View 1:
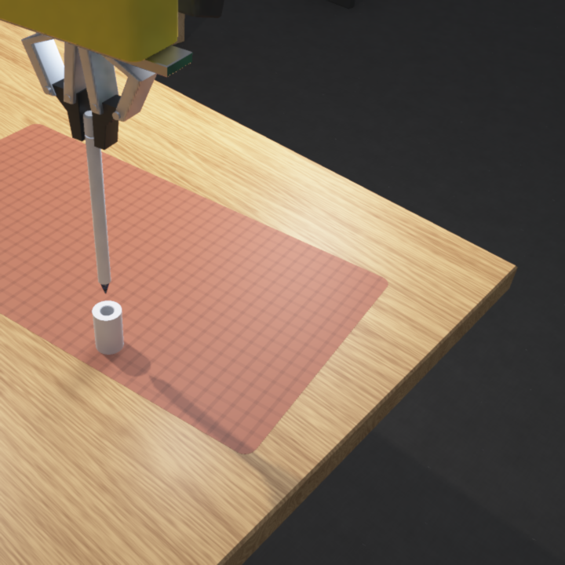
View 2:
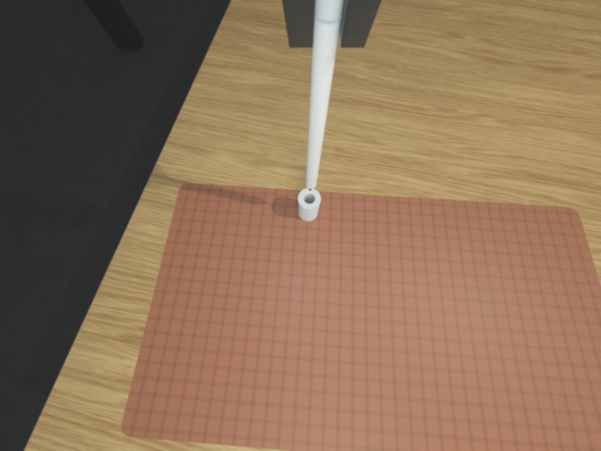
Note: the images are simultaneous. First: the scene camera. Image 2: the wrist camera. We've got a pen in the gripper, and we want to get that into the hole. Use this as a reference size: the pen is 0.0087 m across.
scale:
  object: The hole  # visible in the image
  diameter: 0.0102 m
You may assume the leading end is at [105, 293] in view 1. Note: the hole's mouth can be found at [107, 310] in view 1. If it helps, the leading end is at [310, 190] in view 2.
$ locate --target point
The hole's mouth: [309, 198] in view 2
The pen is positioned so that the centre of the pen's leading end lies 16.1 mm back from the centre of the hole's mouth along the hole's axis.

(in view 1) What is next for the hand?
It's lined up and straight, so push it straight in.
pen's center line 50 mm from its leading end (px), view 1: [100, 236]
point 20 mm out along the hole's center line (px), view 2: [310, 188]
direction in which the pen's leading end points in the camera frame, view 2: [0.00, 0.29, 0.96]
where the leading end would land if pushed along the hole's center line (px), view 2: [309, 198]
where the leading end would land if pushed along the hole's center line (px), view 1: [107, 310]
